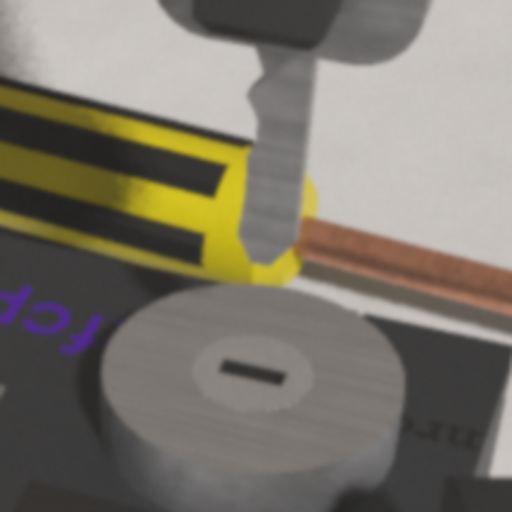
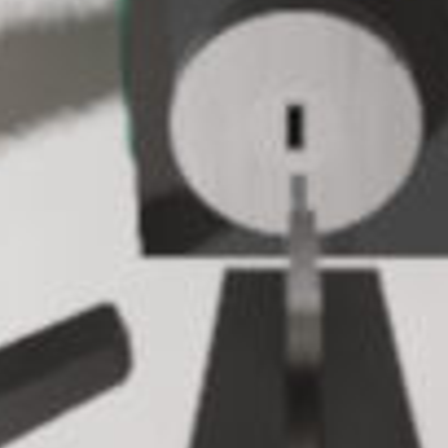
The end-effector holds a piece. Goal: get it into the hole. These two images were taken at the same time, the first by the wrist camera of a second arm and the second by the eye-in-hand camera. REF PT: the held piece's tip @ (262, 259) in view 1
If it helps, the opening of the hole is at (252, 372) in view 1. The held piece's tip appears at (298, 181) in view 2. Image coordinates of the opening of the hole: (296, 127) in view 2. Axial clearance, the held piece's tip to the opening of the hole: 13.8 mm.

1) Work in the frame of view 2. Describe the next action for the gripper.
It's lined up and straight, so guide it straight in.
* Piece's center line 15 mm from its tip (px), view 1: (275, 123)
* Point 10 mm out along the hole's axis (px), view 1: (259, 292)
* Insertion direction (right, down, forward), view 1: [0.02, 0.72, 0.69]
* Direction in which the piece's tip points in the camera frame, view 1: [0.01, 0.72, 0.69]
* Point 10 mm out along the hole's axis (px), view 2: (296, 166)
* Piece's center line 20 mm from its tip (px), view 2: (300, 275)
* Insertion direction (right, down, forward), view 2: [0.00, -0.56, 0.83]
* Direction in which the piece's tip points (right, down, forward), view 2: [0.00, -0.56, 0.83]
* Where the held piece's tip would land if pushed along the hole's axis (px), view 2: (297, 127)
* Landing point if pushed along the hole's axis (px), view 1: (252, 371)
